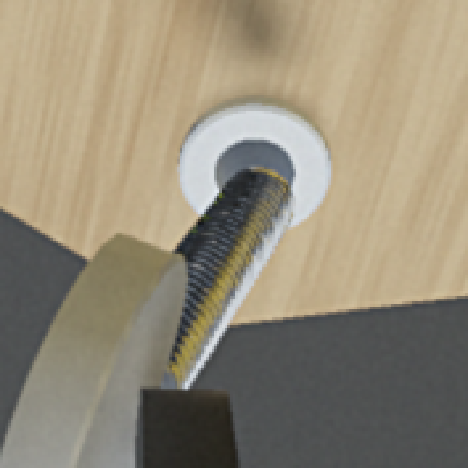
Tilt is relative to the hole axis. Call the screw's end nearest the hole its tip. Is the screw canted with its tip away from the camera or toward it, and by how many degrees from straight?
Tip away from the camera, 10°
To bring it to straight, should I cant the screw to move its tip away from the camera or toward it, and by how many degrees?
Tip toward the camera, 10°
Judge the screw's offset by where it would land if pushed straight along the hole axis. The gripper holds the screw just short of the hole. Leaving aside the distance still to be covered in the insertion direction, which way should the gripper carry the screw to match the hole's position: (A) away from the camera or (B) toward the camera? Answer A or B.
A
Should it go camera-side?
No.
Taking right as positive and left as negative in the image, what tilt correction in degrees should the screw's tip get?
-15°
